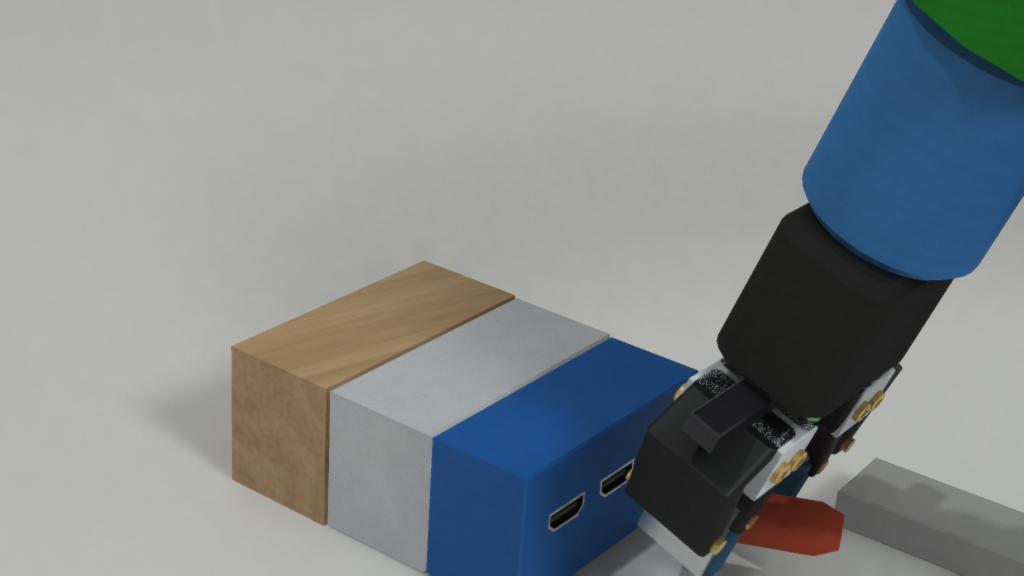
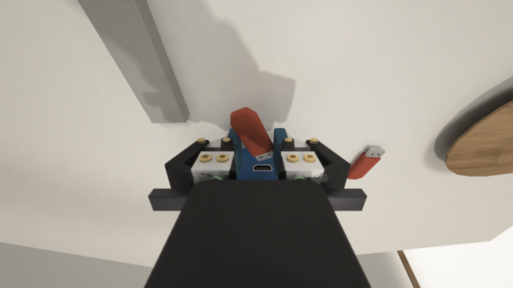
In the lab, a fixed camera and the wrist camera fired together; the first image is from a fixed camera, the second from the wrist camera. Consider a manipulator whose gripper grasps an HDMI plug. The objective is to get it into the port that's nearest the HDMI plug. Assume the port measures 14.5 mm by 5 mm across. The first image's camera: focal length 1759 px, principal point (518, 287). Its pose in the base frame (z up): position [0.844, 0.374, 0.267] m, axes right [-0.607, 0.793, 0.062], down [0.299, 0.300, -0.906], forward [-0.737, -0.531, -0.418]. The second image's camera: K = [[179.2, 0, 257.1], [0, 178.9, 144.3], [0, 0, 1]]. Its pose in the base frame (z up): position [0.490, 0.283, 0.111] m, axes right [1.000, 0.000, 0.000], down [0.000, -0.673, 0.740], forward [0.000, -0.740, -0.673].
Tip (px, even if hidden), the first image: (660, 501)
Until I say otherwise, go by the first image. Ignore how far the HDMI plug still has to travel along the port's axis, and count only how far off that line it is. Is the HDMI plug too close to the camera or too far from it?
Too close
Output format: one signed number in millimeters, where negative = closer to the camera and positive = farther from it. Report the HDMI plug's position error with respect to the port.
-2.7
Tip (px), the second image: (266, 156)
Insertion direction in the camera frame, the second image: [0.00, 0.67, 0.74]
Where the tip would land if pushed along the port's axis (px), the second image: (265, 168)
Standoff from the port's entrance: 1.59 cm
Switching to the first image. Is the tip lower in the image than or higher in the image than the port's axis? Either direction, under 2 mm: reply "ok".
ok
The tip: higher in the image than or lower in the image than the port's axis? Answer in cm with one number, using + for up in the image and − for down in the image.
-0.07
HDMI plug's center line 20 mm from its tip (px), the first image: (736, 514)
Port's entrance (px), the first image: (616, 479)
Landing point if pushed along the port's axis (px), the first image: (611, 480)
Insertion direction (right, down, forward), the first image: [-0.79, -0.30, 0.53]
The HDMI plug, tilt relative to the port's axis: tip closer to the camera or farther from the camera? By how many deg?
17° closer
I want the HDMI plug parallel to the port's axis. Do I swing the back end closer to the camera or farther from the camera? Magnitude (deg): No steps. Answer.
17° closer
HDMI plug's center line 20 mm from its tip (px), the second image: (256, 140)
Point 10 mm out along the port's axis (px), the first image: (647, 493)
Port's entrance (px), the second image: (262, 167)
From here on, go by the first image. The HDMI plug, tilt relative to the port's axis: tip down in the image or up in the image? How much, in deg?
14° down
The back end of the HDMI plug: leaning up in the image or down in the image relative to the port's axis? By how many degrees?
14° up
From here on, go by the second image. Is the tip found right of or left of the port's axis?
Right
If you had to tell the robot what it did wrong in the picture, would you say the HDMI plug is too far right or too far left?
I'd say it's too far right.
